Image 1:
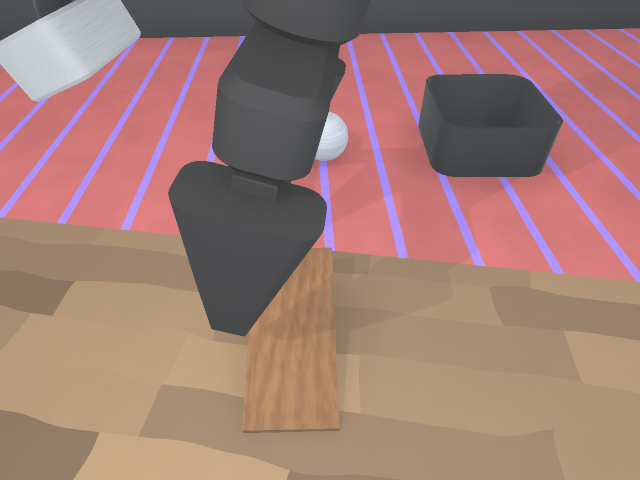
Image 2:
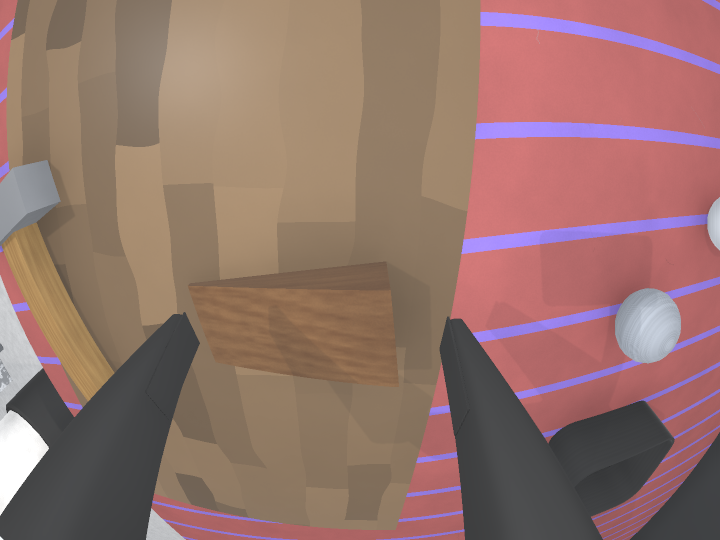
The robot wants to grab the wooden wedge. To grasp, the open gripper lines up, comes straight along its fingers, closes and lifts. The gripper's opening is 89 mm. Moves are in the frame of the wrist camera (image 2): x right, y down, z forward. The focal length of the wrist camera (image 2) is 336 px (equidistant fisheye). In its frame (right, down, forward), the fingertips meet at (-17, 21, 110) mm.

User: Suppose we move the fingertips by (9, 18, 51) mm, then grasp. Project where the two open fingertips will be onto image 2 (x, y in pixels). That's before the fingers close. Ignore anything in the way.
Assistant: (257, 346) and (435, 349)

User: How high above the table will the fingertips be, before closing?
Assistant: 12 mm

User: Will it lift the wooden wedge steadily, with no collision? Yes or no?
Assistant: No

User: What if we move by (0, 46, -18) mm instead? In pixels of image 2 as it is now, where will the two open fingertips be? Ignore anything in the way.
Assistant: (185, 461) and (446, 478)

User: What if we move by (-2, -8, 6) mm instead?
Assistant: (194, 305) and (432, 308)

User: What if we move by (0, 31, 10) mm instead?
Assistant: (210, 398) and (432, 407)

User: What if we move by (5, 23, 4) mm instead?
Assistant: (213, 384) and (451, 390)

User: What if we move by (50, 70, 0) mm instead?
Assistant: (331, 499) and (541, 481)

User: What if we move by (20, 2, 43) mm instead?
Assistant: (273, 318) and (461, 319)

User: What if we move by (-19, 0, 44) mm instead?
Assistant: (201, 312) and (380, 316)
